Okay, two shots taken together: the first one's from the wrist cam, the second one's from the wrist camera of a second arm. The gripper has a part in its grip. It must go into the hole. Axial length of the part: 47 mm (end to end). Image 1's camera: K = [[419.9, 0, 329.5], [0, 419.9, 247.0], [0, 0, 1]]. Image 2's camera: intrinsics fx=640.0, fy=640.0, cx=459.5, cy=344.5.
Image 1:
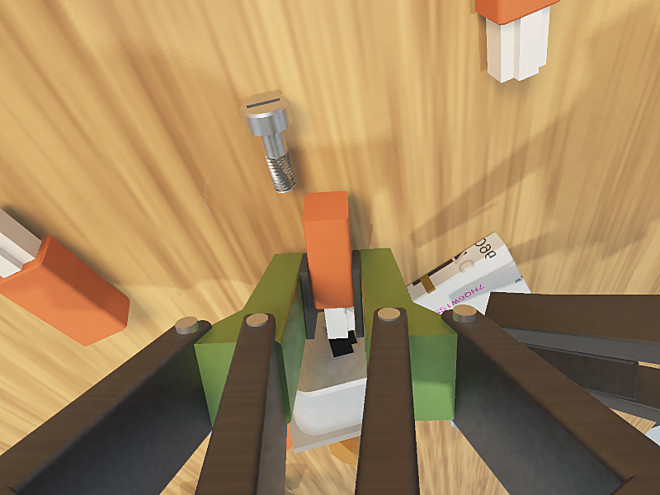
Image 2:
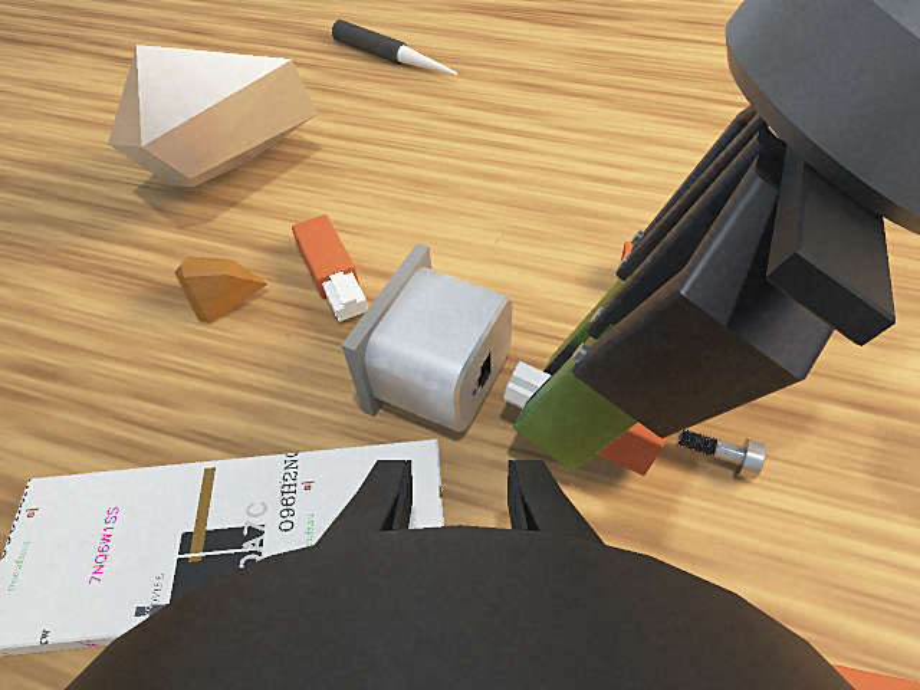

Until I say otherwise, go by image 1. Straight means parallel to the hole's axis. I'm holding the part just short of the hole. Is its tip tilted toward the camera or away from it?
Toward the camera.
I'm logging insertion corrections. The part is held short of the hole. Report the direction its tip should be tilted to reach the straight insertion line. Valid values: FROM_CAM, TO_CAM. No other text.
FROM_CAM
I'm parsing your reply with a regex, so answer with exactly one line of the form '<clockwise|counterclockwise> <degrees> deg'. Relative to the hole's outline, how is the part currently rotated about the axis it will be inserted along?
clockwise 14 deg
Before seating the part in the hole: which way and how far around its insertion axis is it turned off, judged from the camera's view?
clockwise 14°
